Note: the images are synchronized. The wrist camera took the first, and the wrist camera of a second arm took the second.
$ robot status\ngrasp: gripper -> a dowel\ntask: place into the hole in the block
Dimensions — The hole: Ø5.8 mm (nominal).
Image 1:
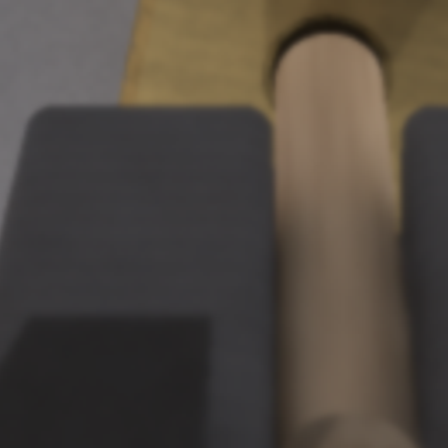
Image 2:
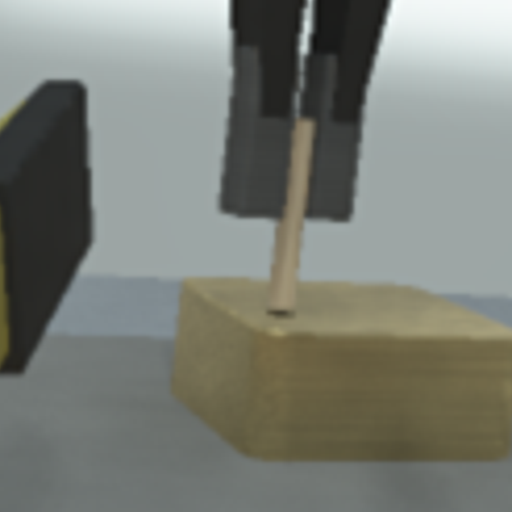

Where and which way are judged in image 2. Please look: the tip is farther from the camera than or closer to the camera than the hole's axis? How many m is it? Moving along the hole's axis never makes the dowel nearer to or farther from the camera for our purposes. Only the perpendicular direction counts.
0.0001 m farther

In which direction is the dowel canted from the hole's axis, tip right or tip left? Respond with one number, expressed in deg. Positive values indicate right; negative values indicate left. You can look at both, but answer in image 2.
0

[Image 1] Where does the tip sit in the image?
(328, 84)

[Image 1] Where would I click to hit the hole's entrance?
(327, 76)

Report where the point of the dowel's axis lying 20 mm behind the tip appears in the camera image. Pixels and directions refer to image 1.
(338, 263)

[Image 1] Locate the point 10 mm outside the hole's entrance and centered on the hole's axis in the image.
(330, 156)

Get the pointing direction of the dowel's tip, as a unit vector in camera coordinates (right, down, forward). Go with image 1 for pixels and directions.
[0.03, -0.26, 0.97]

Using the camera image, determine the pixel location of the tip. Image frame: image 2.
(280, 306)

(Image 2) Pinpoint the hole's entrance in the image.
(279, 313)

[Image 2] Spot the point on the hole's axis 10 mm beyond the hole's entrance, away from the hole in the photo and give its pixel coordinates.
(285, 263)

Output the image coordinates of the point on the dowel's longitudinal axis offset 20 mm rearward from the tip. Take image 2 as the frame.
(291, 206)

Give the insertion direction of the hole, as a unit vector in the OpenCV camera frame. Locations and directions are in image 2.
[-0.11, 0.99, 0.08]

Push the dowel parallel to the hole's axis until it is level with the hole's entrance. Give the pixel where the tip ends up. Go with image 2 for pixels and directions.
(279, 313)

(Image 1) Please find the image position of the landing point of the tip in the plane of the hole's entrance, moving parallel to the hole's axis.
(328, 74)

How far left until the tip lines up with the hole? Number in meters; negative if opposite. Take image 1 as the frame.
0.0001
